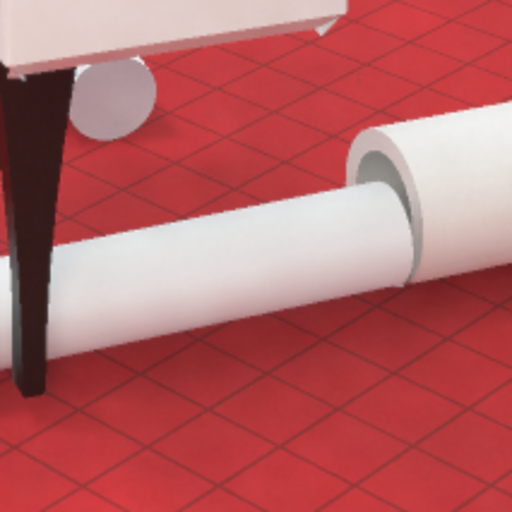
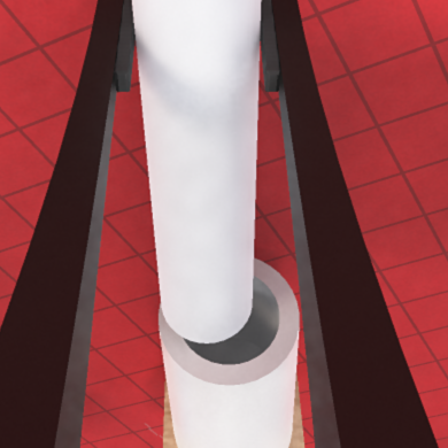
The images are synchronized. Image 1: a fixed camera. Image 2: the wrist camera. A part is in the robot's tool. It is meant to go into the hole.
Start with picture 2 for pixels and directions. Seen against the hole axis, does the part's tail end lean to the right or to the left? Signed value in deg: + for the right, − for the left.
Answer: 1

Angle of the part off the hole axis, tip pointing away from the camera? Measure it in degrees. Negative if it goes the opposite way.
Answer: -1

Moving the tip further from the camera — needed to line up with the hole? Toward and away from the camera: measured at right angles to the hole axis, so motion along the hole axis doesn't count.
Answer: No

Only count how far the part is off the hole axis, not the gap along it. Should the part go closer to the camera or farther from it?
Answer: Closer
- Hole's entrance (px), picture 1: (383, 207)
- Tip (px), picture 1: (388, 232)
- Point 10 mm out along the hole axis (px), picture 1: (336, 216)
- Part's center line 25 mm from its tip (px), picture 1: (267, 257)
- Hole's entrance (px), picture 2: (228, 314)
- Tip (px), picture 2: (206, 299)
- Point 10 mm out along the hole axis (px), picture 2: (227, 289)
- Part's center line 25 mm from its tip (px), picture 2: (204, 229)
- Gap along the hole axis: 1.3 mm
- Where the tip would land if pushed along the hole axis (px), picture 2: (207, 303)
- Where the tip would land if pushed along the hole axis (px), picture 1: (394, 231)

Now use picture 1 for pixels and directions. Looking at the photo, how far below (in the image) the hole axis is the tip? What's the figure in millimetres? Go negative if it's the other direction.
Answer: 5.0
